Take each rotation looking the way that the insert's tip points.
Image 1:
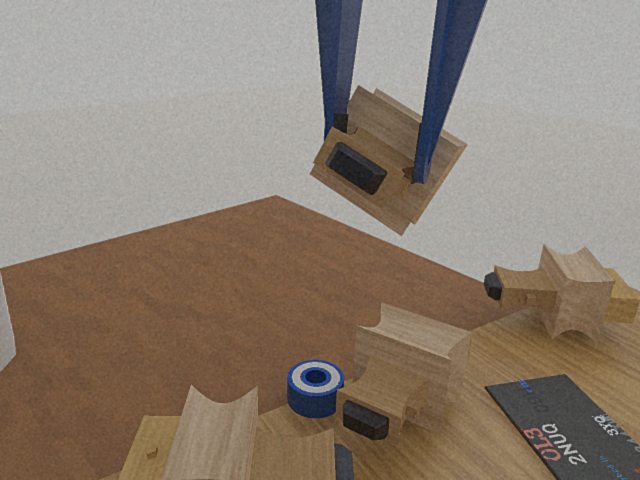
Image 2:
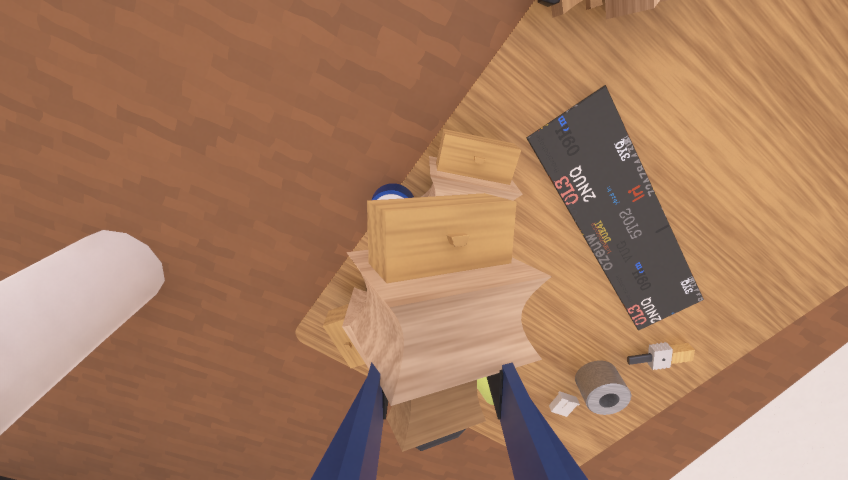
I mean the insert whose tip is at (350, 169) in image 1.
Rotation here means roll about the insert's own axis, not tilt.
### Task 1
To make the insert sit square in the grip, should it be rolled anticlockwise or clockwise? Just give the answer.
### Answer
clockwise
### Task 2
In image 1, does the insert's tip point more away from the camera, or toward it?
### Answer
toward
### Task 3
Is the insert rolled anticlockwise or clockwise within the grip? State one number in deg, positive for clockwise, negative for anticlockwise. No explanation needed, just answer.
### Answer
-24.5
